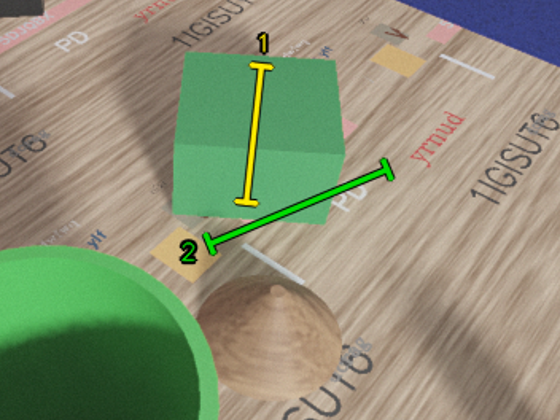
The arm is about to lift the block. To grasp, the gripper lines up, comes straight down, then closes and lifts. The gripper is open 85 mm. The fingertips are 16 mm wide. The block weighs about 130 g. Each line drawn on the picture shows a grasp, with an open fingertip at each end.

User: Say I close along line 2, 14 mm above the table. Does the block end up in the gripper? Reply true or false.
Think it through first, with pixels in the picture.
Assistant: Open fingertips: [209, 243] and [387, 169]
Way in: clear.
The fingers overlap it by 25 mm from their tips.
They meet a corner or a slope.
That's too steep for friction to hold.
Answer: false
